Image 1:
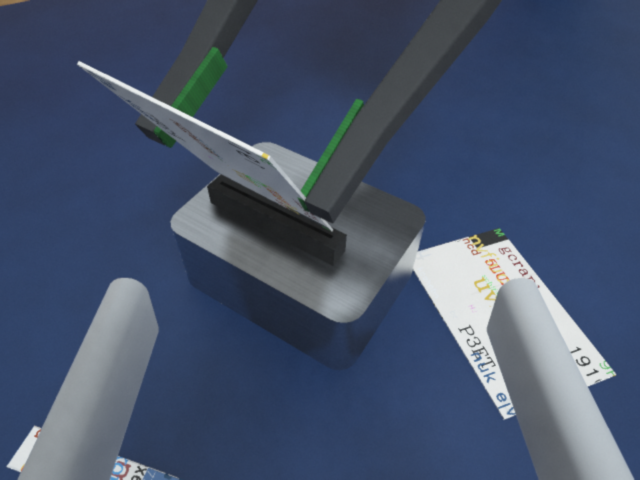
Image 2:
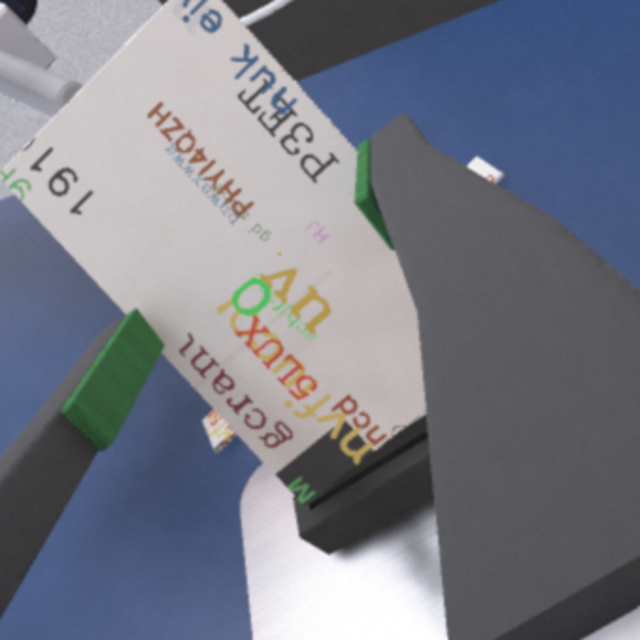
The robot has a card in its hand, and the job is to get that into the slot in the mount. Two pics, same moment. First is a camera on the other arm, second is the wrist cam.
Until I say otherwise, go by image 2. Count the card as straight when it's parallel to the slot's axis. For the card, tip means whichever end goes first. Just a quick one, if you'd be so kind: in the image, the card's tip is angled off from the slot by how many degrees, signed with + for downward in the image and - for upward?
+7.3°
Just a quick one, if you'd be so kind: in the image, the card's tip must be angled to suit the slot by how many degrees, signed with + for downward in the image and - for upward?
-7.3°
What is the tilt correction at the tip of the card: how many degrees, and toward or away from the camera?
31.9° away from the camera
